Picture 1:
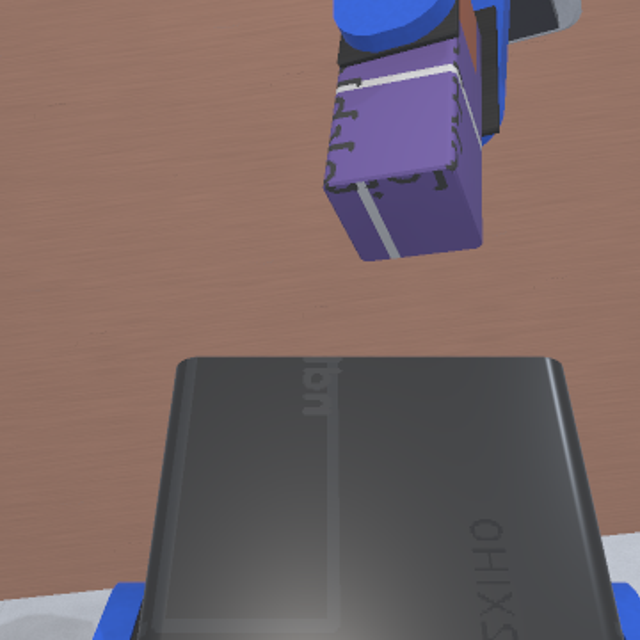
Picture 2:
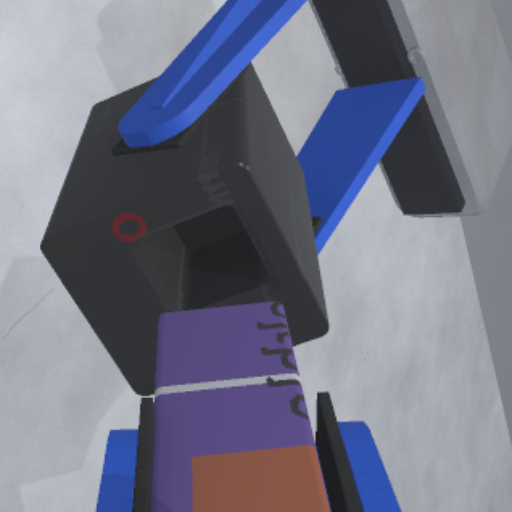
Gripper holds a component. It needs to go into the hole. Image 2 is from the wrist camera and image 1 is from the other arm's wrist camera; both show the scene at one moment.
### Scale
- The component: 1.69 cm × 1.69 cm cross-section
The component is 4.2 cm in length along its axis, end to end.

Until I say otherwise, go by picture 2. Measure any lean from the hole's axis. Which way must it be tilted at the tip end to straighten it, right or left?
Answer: right

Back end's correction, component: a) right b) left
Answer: b

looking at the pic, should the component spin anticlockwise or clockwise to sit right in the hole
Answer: anticlockwise

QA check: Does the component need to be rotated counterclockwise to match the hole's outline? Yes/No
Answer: Yes

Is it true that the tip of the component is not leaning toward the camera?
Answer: Yes

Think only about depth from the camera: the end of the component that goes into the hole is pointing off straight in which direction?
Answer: Away from the camera

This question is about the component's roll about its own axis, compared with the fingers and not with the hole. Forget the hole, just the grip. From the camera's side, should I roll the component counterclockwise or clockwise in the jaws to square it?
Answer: clockwise

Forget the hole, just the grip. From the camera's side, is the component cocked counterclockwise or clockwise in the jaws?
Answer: counterclockwise

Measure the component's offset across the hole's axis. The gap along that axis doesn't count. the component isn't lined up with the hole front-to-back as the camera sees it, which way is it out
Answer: forward, toward the camera

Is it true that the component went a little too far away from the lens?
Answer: No
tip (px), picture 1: (404, 218)
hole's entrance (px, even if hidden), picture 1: (394, 432)
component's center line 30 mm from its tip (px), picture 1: (414, 60)
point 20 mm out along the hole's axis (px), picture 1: (386, 291)
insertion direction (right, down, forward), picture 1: [0.00, 0.71, -0.70]
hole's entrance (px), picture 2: (205, 266)
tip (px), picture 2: (226, 359)
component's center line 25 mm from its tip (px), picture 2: (238, 493)
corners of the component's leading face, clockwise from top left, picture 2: (157, 312), (282, 299), (291, 405), (171, 417)
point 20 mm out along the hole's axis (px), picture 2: (202, 345)
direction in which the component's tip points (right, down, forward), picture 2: [-0.03, -0.30, 0.95]
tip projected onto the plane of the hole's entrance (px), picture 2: (226, 244)
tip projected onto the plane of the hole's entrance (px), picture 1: (420, 407)
